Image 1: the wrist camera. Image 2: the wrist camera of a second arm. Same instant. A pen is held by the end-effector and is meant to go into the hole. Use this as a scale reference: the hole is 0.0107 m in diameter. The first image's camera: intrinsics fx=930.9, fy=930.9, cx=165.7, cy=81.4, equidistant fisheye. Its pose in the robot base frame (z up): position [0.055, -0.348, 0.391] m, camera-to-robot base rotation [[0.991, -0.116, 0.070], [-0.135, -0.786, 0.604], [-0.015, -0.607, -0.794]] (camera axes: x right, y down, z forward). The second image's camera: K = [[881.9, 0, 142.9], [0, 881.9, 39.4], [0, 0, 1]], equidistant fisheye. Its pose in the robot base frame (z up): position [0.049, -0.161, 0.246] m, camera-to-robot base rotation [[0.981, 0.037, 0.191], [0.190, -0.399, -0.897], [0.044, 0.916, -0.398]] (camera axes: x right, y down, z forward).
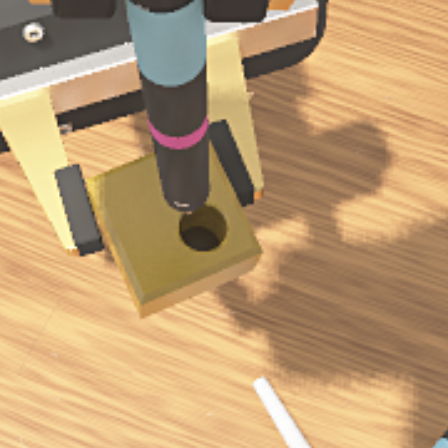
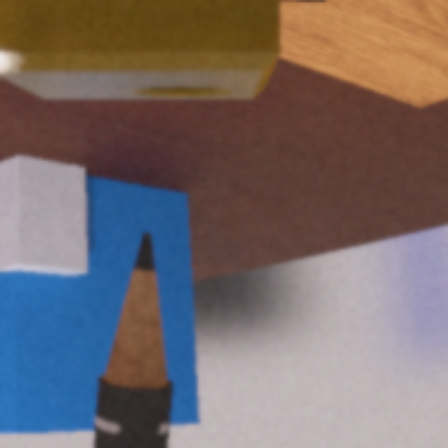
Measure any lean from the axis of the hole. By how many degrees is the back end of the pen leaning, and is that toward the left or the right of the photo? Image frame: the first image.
4°, toward the left.
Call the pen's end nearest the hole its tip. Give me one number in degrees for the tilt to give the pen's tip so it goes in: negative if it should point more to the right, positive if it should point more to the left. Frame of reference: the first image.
+4°
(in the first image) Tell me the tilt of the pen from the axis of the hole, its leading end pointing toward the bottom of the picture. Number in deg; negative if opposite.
-1
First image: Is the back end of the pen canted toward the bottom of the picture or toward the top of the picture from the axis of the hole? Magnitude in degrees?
down, 1 degree
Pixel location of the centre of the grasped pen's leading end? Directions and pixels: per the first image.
(188, 213)
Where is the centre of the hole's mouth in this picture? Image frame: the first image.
(203, 227)
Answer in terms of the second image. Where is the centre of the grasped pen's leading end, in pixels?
(147, 232)
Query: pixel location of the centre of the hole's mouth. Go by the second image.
(182, 92)
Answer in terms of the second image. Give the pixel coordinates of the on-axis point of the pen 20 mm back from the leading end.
(134, 402)
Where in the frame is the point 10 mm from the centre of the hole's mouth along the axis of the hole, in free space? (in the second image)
(182, 179)
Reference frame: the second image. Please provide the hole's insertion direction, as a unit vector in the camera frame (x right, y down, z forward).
[0.01, -0.99, 0.16]
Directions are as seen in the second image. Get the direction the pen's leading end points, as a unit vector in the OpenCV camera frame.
[0.07, -0.98, 0.17]
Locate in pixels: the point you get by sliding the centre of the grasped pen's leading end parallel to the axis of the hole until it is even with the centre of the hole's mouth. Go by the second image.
(147, 91)
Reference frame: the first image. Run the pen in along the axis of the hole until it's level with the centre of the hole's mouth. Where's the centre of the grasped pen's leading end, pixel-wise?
(185, 232)
